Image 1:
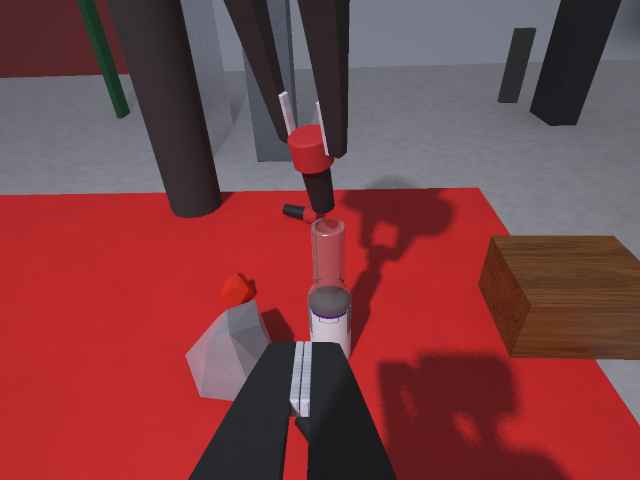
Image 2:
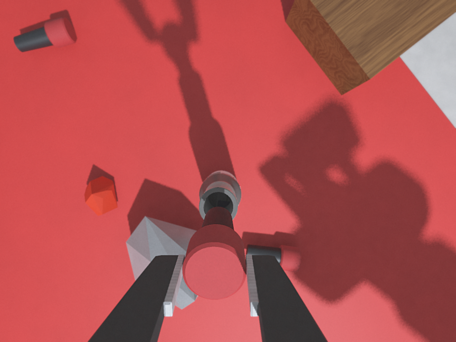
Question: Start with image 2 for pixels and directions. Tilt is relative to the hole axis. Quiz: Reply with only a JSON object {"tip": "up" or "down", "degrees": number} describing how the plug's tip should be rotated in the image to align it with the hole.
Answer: {"tip": "down", "degrees": 12}

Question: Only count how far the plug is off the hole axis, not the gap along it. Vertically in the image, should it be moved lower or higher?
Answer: Higher
